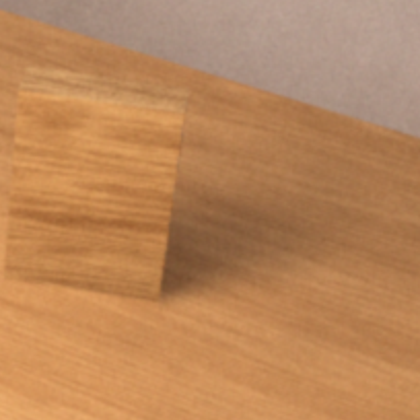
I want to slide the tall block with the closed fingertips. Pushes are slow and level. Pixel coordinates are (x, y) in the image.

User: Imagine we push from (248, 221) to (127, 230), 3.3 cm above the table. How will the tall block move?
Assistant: It slides, and turns clockwise by about 10° (seen from above).
